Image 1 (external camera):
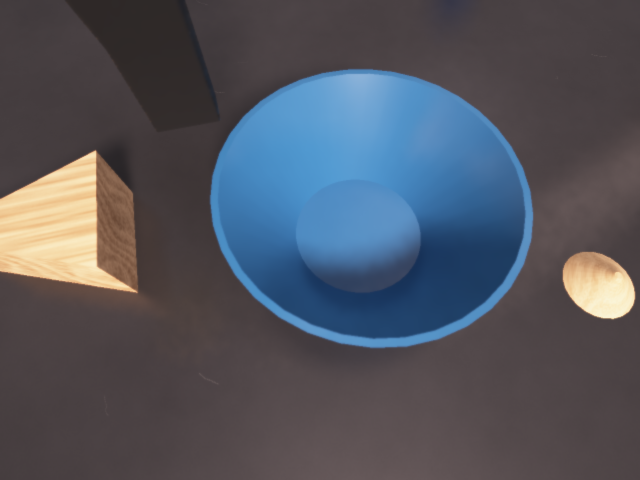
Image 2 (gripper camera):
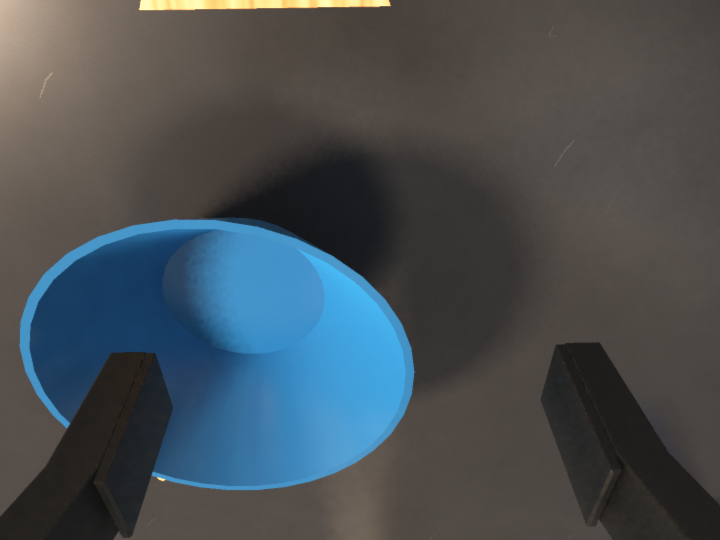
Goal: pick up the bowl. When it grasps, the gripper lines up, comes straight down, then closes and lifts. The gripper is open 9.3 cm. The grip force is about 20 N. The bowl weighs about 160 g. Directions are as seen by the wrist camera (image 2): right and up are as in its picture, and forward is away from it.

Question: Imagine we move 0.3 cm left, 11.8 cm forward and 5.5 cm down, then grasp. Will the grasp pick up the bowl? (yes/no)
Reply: no

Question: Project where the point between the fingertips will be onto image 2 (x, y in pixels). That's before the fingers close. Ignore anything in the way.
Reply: (352, 446)

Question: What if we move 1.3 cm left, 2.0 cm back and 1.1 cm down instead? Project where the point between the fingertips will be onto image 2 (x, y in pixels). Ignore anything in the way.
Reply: (294, 445)

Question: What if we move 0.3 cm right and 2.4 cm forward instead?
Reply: (367, 360)
